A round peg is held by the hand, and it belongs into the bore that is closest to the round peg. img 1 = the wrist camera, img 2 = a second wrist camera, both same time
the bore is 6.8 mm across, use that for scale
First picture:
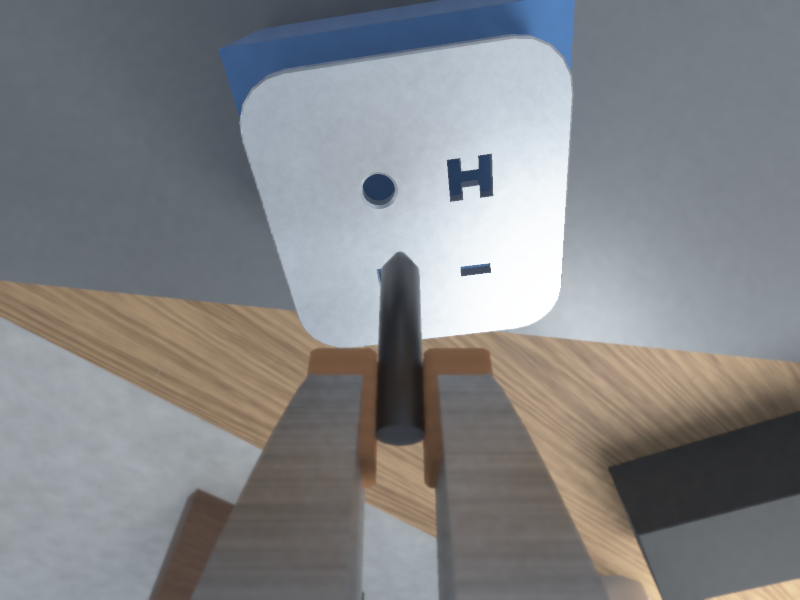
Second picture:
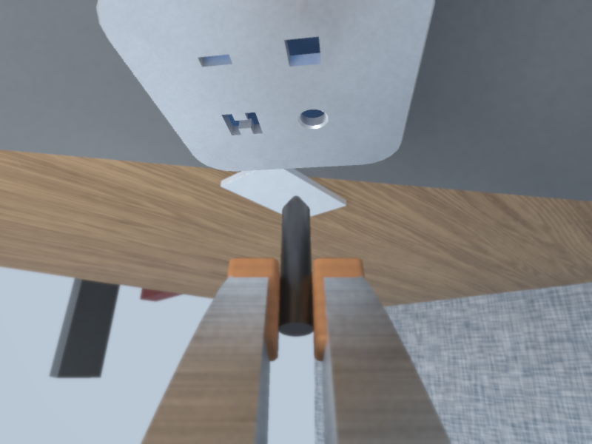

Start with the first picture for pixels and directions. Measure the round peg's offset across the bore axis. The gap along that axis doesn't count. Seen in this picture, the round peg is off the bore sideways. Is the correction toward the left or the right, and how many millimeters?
Toward the left, 4.0 mm

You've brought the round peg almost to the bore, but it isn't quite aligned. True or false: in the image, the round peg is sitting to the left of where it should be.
False

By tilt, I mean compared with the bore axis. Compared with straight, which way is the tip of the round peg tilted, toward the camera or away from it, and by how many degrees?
Toward the camera, 17°

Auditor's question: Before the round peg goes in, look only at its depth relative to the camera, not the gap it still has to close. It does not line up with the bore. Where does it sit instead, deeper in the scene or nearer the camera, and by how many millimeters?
Deeper in the scene, 1.8 mm

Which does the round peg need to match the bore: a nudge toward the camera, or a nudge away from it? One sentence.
It needs a nudge toward the camera.
